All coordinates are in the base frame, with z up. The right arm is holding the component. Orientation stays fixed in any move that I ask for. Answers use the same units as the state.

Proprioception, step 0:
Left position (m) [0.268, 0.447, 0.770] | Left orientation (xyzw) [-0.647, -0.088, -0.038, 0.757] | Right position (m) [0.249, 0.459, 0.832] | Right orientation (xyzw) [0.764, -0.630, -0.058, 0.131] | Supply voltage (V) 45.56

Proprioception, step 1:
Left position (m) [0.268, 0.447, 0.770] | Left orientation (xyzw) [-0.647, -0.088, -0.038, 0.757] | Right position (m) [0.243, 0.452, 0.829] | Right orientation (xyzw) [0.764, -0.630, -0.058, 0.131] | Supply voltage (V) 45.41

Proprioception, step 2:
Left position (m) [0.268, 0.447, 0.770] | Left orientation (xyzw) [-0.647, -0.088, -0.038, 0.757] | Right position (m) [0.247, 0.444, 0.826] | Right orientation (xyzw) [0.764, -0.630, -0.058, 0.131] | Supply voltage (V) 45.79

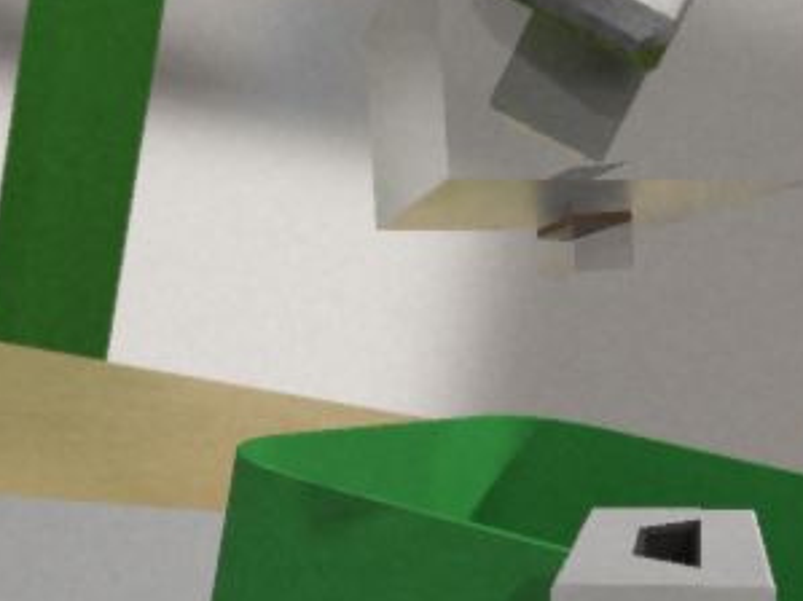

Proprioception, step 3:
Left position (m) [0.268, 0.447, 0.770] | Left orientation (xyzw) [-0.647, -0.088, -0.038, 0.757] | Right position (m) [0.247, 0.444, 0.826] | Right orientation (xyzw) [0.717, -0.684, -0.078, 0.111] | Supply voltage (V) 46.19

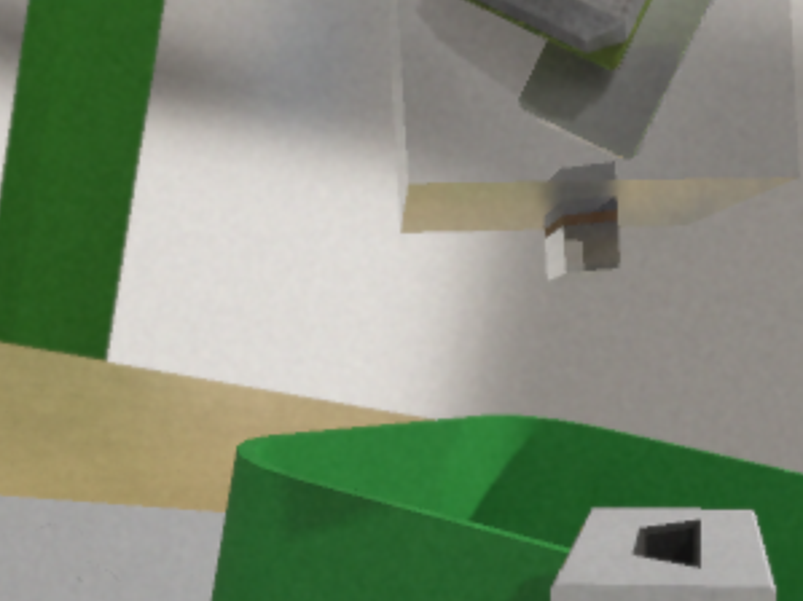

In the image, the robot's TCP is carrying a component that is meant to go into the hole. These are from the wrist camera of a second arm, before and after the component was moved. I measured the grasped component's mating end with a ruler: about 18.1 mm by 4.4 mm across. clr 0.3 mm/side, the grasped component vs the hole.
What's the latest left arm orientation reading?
[-0.647, -0.088, -0.038, 0.757]
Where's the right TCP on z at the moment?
0.826
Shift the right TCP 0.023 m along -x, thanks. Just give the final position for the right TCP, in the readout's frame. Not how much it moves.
[0.224, 0.444, 0.826]
